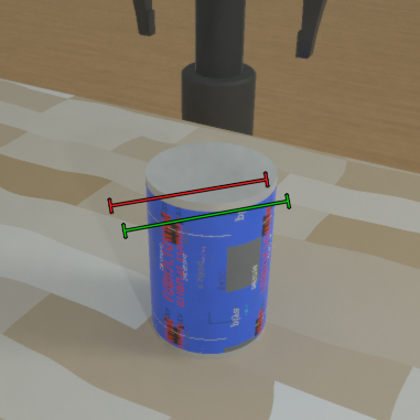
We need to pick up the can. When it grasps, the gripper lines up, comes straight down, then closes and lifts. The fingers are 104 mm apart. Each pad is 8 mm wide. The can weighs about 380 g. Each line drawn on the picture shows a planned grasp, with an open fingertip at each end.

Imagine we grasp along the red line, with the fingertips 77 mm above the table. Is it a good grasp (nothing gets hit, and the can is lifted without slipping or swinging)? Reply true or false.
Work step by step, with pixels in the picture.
Open fingertips: [110, 205] and [266, 179]
Way in: clear.
The fingers overlap it by 33 mm from their tips.
They meet a corner or a slope.
That's too steep for friction to hold.
Answer: false
